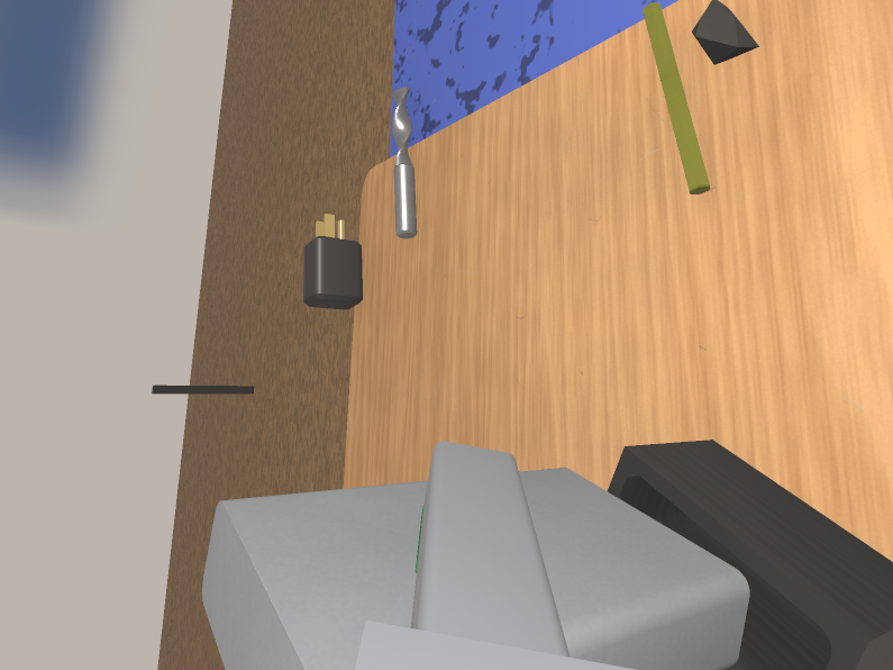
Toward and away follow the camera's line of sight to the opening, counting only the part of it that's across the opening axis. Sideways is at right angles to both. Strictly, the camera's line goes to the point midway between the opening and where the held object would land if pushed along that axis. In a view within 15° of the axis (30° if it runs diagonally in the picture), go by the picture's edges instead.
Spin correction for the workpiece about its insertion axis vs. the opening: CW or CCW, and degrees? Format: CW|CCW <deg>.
CW 12
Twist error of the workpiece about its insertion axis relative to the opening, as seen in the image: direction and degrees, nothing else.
counterclockwise 12°
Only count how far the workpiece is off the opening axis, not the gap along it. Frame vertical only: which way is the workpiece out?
Toward the top
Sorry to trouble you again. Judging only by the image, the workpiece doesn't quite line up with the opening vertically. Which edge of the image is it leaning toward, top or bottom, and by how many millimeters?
Top, 7.5 mm
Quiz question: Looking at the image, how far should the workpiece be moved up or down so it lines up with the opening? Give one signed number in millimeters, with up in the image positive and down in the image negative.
-7.5 mm
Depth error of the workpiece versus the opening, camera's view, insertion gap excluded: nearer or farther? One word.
farther
